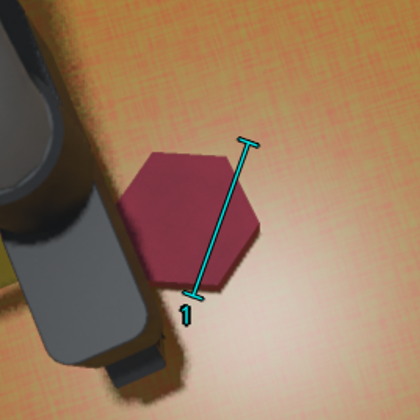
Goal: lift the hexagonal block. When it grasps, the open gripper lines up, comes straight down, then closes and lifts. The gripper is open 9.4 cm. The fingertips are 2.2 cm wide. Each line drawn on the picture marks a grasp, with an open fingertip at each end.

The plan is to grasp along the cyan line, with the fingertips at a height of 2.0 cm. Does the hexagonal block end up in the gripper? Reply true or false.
true
